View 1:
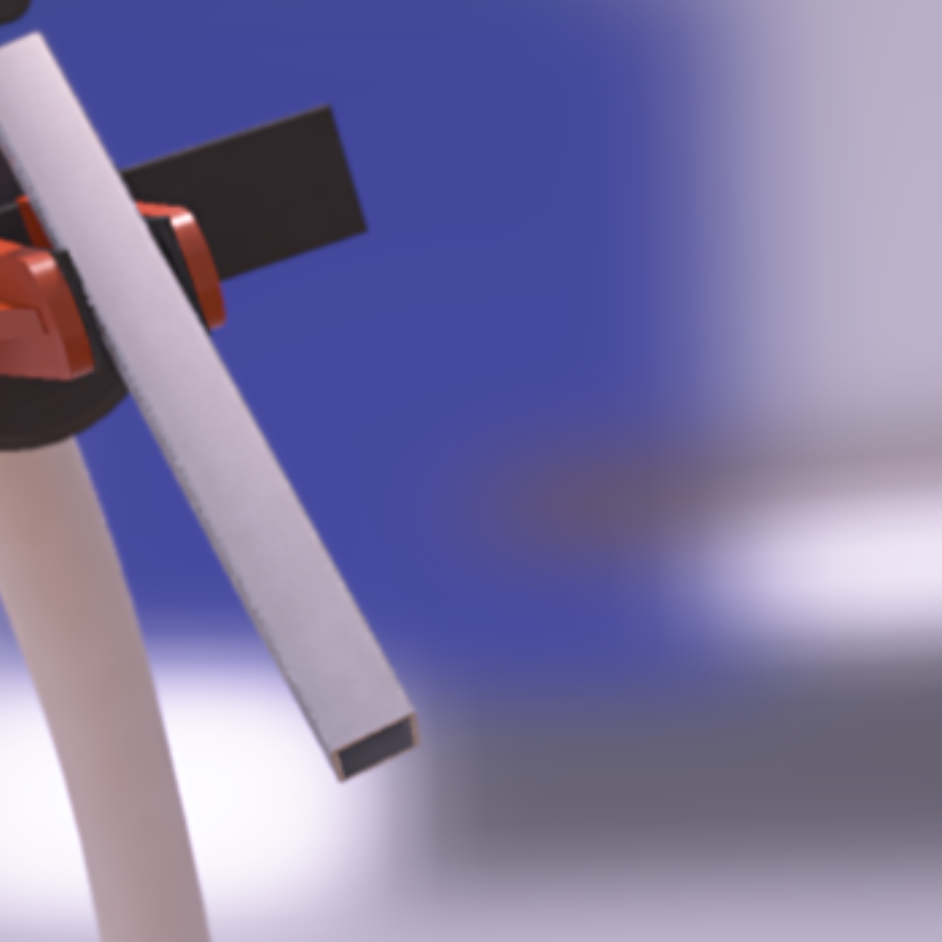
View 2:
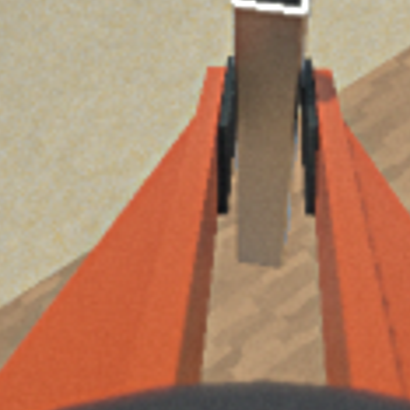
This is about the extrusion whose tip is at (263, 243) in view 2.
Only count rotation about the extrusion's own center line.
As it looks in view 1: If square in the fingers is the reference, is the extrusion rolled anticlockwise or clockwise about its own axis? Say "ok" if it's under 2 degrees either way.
Anticlockwise
